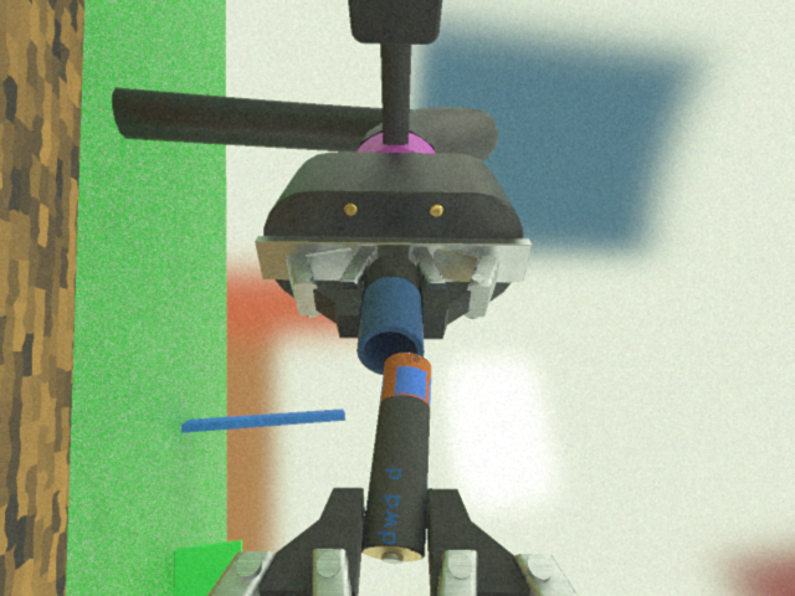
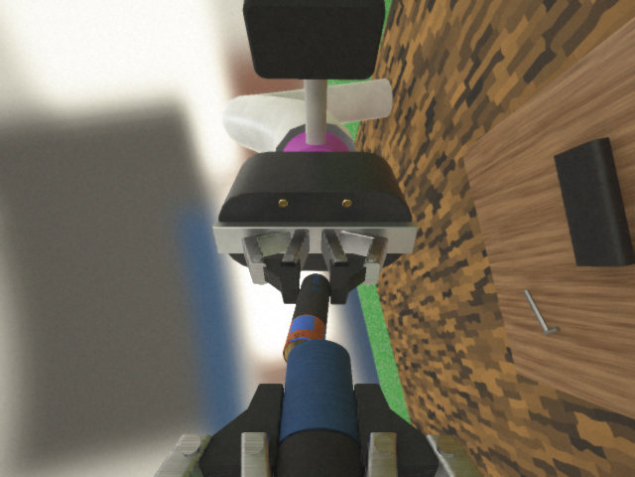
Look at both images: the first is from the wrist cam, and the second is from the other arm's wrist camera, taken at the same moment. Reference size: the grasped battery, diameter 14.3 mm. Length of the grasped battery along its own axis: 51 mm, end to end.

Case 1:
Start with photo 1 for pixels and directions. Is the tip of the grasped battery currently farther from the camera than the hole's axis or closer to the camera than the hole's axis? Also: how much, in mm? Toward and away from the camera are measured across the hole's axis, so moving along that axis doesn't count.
farther, 2 mm

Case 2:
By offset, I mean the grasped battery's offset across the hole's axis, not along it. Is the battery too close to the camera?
No.

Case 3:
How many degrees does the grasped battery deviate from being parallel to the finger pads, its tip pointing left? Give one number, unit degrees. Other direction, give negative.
-4

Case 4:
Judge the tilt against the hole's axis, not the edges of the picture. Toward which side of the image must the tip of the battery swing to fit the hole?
Left

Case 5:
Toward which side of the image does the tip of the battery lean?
Right

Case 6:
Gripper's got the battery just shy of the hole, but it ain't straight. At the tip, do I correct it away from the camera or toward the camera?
Away

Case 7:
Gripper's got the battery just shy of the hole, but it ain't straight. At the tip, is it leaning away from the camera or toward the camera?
Toward

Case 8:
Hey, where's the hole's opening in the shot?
[390, 352]

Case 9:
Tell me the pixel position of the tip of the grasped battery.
[408, 366]

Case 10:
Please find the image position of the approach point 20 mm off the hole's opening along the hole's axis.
[389, 403]

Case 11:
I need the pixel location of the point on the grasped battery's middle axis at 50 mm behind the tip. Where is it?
[392, 554]

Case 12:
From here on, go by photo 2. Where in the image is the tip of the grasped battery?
[303, 355]

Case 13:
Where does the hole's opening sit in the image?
[318, 360]

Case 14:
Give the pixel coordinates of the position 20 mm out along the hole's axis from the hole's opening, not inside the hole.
[318, 316]

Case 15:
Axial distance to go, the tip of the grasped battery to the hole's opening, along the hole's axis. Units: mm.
4 mm

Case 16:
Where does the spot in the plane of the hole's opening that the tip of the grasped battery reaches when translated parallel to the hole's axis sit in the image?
[302, 364]

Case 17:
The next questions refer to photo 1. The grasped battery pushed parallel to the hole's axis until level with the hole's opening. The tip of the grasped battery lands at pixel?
[407, 358]
